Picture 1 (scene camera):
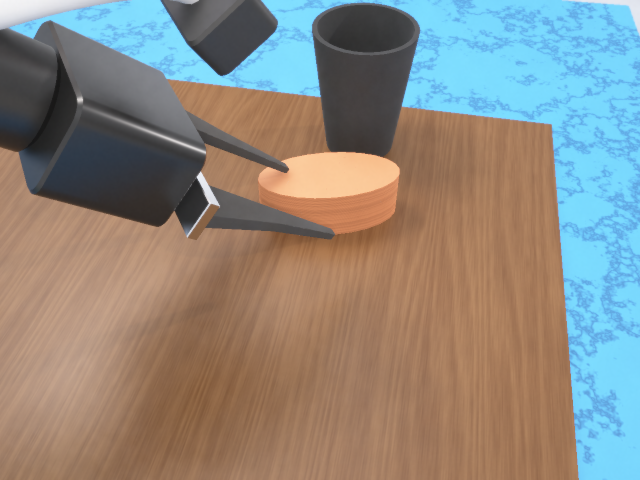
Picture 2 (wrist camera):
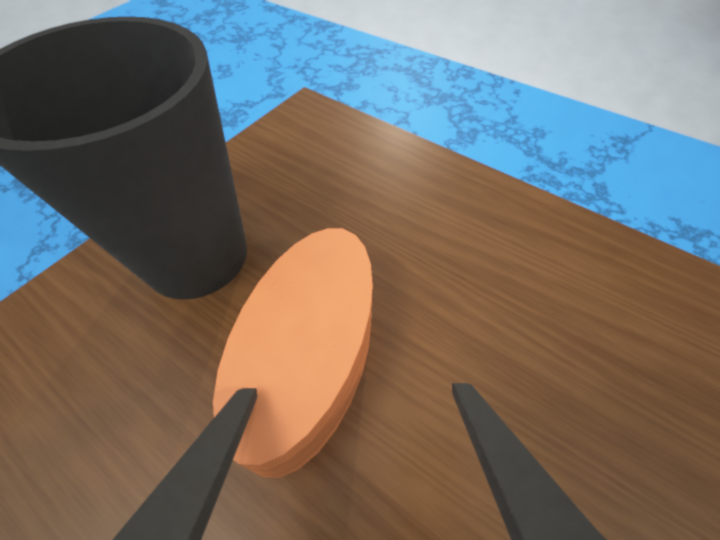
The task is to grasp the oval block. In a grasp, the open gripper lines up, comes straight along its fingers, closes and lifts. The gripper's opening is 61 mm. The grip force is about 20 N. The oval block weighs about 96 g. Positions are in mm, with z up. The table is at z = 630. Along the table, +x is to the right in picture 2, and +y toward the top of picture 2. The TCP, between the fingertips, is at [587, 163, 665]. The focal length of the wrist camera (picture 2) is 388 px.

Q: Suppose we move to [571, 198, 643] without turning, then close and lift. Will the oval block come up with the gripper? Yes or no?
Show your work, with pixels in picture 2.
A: Open fingertips: [241, 321] and [389, 318]
Their height above the table: 13 mm
Way in: clear.
The fingers overlap it by 34 mm from their tips.
Width at the pads: 50 mm
Once gripped, the pads press on it head-on.
Weight: about 96 g
Center of mass: [305, 343]
The pads can hold that.
Answer: Yes
